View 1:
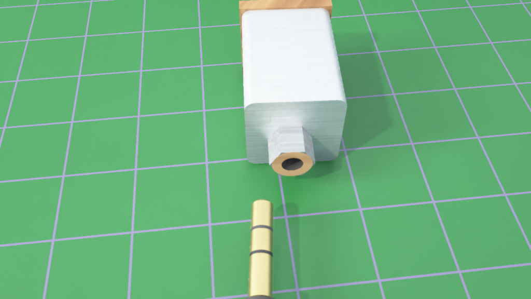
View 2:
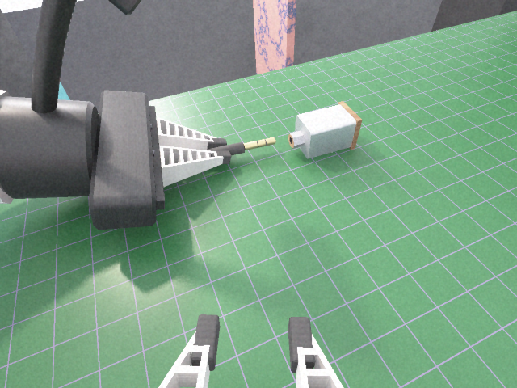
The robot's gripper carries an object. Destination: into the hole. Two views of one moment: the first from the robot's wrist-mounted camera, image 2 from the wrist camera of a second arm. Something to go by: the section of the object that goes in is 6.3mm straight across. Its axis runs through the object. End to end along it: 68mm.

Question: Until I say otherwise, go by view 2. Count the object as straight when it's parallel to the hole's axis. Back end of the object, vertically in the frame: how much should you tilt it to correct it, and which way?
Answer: 2°, down

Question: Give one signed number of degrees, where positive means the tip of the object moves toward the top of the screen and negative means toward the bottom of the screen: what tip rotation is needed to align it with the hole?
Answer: 2

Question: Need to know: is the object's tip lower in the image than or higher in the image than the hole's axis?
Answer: higher

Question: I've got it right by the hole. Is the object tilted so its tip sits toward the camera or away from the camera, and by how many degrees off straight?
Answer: Tip toward the camera, 3°

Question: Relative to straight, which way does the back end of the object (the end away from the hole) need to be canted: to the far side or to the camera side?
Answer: Camera side

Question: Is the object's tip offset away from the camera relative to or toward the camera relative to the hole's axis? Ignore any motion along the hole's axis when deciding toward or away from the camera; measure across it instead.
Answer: away

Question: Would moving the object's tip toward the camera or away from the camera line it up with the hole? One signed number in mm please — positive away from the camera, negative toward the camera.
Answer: -9.2

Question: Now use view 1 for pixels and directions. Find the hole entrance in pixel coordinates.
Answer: x=292, y=164

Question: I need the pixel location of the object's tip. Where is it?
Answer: x=262, y=202

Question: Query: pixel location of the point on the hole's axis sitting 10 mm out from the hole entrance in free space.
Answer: x=295, y=192

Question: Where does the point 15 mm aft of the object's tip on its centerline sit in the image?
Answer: x=261, y=249

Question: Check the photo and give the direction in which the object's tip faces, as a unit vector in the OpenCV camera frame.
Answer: [0.02, -0.80, 0.61]

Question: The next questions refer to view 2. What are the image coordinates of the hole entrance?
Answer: x=291, y=141

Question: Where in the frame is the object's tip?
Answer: x=275, y=140

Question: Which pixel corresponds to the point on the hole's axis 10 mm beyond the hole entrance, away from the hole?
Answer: x=280, y=143

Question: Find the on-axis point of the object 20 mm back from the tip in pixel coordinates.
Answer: x=254, y=145

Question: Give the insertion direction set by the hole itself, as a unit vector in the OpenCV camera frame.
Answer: [0.94, -0.27, 0.19]

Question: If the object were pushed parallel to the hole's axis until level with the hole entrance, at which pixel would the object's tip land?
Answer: x=286, y=137

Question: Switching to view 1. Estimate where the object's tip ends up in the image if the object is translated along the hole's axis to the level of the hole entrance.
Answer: x=261, y=171

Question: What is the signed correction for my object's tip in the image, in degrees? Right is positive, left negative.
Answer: -4°

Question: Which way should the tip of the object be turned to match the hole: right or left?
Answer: Left
